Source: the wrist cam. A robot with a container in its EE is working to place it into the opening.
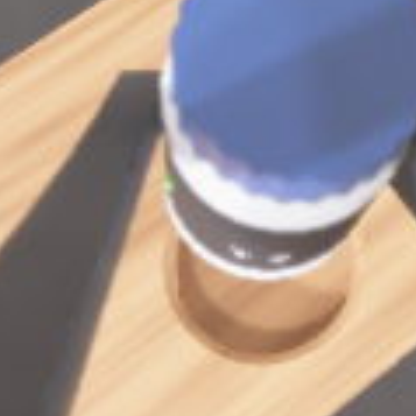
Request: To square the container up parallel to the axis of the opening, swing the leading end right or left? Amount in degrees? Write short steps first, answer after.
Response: Leading end at (266, 179)
50 mm back along its center line: (295, 85)
If it were straight, that would be at (264, 83)
The difference has a component of 31.0 px right
At about 7.85 px/mm, that's 31.0 / 7.85 = 3.9 mm
Its tail end leans asin(3.9 / 50) = 4° that way, so its leading end points left
So: 4° right

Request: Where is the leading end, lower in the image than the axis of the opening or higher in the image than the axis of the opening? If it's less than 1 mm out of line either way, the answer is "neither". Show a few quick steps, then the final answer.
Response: Leading end at (266, 179), opening at (264, 260)
Gap along the axis ≈ 38.3 mm
Pushed straight in, it lands at (266, 227)
Its miss has a component of 33.1 px toward the top of the picture
Scale that way ≈ 5.07 px/mm
Offset = 33.1 / 5.07 = 6.5 mm
So: Higher

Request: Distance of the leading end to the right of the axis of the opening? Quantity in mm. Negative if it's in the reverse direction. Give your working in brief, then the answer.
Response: Leading end at (266, 179), opening at (264, 260)
Gap along the axis ≈ 38.3 mm
Pushed straight in, it lands at (266, 227)
Its miss has a component of 0.9 px right
Scale that way ≈ 5.11 px/mm
Offset = 0.9 / 5.11 = 0.2 mm
So: 0.2
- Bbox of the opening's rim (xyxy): [173, 171, 355, 353]
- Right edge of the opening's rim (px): (355, 261)
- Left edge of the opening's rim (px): (173, 258)
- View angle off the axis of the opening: 10°
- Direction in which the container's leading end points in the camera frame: [-0.16, 0.35, 0.92]
